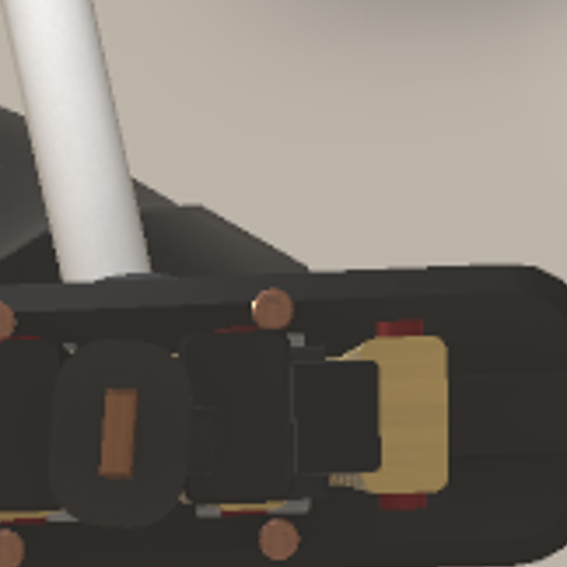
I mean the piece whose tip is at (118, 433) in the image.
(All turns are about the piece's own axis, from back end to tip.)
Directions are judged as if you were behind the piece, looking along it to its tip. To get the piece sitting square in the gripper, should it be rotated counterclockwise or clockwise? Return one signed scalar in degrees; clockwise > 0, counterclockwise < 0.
+6
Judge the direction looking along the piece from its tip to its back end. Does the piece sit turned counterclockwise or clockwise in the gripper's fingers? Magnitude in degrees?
Clockwise, 6°
